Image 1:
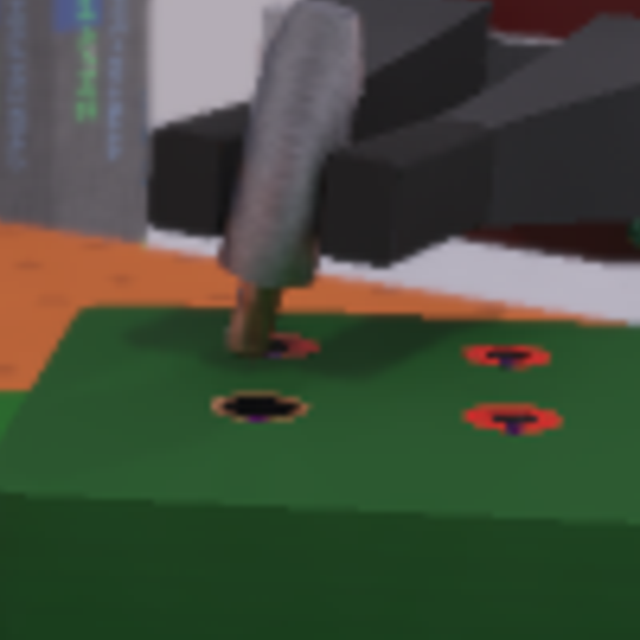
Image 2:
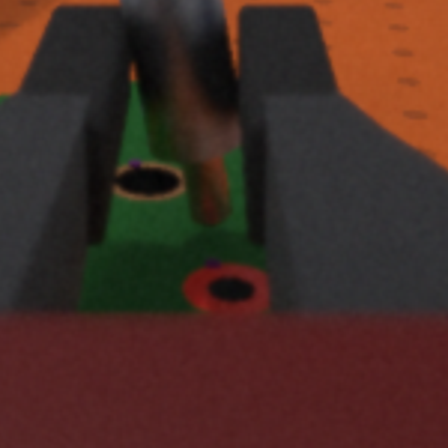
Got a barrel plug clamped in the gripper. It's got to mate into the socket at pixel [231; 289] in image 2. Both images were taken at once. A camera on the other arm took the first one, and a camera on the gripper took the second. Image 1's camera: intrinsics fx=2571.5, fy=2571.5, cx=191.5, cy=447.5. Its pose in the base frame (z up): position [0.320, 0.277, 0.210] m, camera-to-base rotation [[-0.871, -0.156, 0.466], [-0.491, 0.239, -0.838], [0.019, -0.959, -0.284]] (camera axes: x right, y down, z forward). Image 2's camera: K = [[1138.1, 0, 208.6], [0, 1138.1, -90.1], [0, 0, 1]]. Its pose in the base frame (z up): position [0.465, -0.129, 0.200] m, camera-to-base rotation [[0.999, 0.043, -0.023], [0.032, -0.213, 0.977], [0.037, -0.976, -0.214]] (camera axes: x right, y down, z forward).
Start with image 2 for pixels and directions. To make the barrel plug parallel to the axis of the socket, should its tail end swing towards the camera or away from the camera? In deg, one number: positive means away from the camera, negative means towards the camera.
1
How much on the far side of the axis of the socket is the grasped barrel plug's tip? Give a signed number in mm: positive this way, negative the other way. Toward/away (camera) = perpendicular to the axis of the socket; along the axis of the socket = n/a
13
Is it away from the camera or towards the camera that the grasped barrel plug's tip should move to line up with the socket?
Towards
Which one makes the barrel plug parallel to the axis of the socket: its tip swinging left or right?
Left
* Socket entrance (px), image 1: (275, 345)
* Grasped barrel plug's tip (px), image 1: (246, 354)
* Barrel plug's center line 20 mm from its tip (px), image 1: (281, 201)
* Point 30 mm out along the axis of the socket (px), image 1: (282, 113)
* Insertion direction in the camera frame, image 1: [-0.02, 0.96, 0.28]
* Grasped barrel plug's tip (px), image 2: (212, 219)
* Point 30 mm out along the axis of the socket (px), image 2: (242, 45)
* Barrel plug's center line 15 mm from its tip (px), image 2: (192, 111)
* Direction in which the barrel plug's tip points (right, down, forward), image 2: [0.17, 0.96, 0.22]
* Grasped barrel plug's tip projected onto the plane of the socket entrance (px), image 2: (212, 234)
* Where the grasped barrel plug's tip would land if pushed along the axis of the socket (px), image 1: (245, 370)
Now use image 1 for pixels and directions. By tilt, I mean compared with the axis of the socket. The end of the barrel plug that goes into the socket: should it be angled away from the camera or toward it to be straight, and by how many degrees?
Toward the camera, 5°
